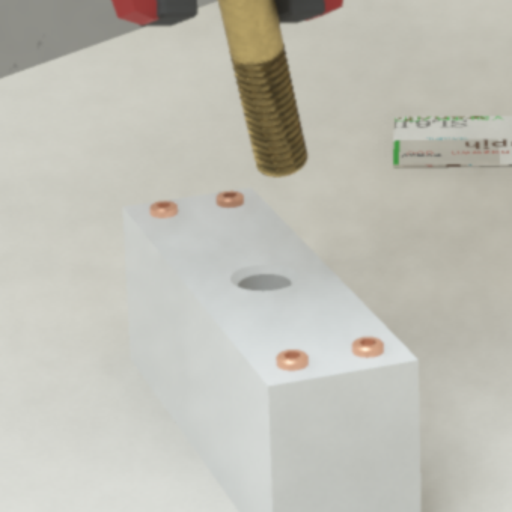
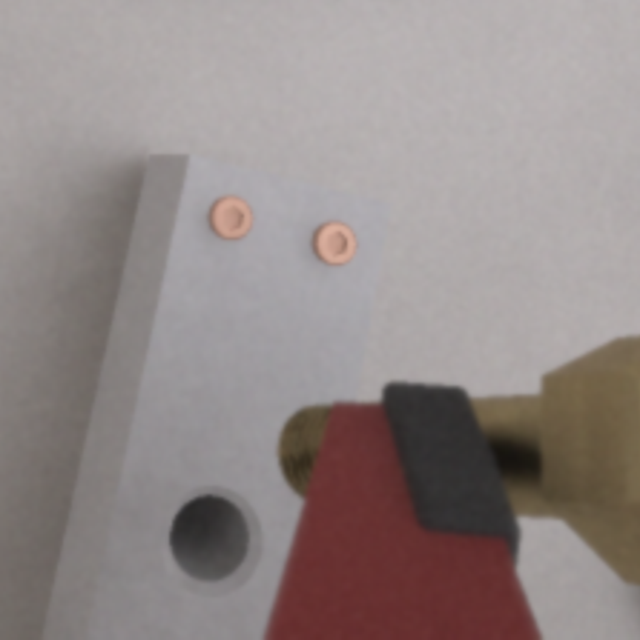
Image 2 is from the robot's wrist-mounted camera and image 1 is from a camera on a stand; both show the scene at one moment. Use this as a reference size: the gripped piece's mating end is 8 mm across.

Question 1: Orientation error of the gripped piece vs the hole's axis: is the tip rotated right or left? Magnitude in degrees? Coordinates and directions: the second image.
17° left

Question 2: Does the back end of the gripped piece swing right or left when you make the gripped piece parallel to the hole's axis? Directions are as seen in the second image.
left

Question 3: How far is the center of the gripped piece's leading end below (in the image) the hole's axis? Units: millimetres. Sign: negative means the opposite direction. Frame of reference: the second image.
-13.1

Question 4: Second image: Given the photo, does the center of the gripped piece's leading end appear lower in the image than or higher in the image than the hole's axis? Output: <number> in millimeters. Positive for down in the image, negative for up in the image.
-13.1

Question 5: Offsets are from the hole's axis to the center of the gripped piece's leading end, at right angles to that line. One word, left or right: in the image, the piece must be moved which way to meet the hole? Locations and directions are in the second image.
left

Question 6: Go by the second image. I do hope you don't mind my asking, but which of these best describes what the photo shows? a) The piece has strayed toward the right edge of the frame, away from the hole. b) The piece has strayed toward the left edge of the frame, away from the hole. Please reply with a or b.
a

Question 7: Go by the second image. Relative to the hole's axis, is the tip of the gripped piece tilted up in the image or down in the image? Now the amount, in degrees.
11° down

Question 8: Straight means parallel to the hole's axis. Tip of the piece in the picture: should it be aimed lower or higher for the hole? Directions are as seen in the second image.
higher
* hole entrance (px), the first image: (264, 277)
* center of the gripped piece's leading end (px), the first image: (282, 161)
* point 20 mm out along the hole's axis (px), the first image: (260, 154)
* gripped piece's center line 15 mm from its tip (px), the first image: (263, 80)
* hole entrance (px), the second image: (211, 541)
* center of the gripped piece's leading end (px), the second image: (315, 454)
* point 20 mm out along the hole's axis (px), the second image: (260, 607)
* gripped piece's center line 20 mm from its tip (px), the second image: (464, 455)
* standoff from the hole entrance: 23.6 mm
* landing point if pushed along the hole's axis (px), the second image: (249, 403)
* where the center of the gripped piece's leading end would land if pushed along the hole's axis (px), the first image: (287, 311)

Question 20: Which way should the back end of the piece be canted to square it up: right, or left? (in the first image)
It should be canted right.
